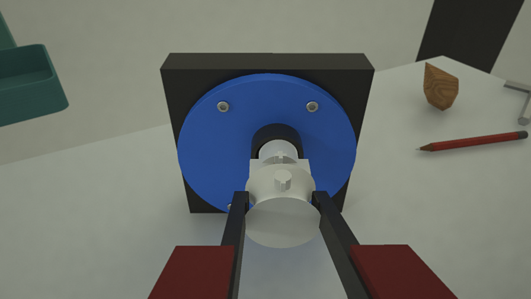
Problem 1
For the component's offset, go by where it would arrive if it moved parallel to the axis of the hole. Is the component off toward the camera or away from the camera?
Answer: toward the camera
